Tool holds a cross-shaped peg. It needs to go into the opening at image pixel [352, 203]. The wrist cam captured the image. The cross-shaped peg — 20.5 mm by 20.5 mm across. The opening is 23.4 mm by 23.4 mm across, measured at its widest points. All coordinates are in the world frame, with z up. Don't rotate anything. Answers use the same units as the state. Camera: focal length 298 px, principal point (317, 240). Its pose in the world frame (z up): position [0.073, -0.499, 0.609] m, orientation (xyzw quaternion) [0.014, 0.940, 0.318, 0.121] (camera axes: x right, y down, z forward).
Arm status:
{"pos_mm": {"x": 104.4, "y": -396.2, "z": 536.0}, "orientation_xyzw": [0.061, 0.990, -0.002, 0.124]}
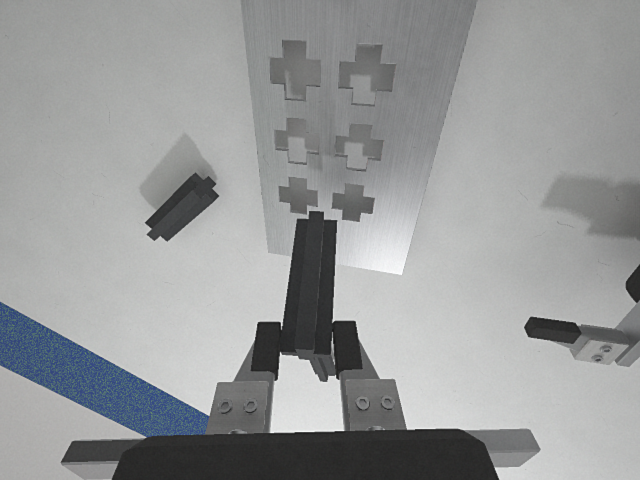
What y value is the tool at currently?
-396.2 mm
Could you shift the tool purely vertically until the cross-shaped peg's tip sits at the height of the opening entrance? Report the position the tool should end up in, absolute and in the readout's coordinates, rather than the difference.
{"x": 104.4, "y": -396.2, "z": 512.6}
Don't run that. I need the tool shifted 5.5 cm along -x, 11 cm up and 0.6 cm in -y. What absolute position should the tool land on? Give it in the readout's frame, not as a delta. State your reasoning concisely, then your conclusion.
Now at {"x": 104.4, "y": -396.2, "z": 536.0}
Move by {"x": -55.0, "y": -6.0, "z": 110.0}
x: 104.4 - 55.0 = 49.4
y: -396.2 - 6.0 = -402.2
z: 536.0 + 110.0 = 646.0
=> {"x": 49.4, "y": -402.2, "z": 646.0}
